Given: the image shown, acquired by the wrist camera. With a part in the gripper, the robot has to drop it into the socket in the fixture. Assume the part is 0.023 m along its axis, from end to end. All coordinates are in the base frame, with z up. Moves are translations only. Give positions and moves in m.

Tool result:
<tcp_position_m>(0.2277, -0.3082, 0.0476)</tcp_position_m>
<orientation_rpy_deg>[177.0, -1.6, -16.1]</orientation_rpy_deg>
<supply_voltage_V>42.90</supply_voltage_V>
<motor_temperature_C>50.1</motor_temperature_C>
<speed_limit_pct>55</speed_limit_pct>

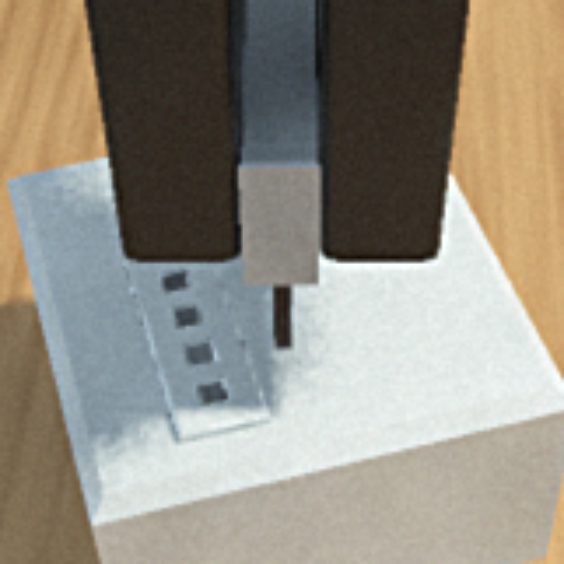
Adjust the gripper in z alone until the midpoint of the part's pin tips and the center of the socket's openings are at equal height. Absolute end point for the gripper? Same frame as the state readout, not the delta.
(0.2277, -0.3082, 0.0410)
